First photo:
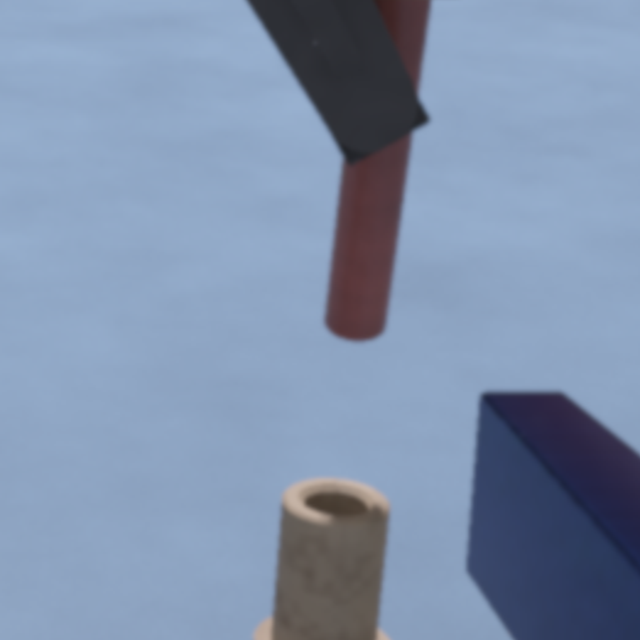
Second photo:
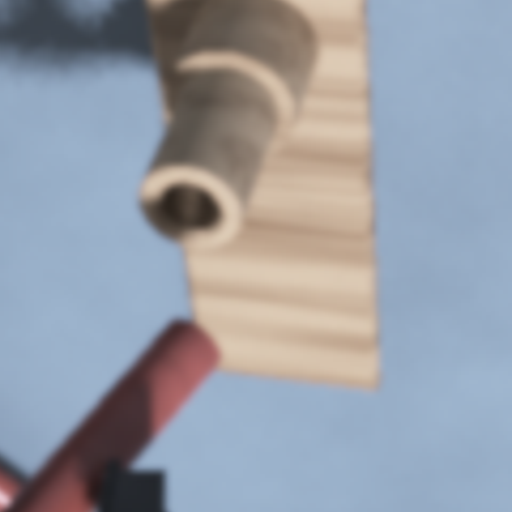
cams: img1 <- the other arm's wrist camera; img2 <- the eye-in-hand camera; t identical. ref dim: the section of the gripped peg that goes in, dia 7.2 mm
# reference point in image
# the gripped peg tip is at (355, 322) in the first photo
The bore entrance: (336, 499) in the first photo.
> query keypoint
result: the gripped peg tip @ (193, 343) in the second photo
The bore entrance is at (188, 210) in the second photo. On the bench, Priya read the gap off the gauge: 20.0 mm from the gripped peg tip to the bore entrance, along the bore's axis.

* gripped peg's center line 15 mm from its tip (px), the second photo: (114, 433)
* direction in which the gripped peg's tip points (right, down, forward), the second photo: [0.54, -0.66, 0.52]
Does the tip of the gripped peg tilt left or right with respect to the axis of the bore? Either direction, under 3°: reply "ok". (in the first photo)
ok
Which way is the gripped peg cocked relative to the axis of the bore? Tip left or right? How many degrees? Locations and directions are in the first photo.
1° left
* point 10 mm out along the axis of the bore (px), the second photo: (165, 269)
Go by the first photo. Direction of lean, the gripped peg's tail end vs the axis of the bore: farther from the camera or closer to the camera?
closer
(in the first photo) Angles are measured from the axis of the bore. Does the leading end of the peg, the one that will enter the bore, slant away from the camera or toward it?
away
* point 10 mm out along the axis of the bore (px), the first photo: (343, 421)
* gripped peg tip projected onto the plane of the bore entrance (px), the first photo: (340, 478)
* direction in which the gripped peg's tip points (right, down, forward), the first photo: [0.04, 0.77, 0.64]
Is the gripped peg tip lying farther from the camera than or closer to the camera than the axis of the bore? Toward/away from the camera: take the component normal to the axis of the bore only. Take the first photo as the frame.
farther
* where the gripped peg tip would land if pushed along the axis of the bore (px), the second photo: (238, 222)
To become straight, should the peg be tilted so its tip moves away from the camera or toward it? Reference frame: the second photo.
It should be tilted so its tip moves away from the camera.
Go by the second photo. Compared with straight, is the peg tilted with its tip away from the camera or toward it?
It's tilted with its tip toward the camera.
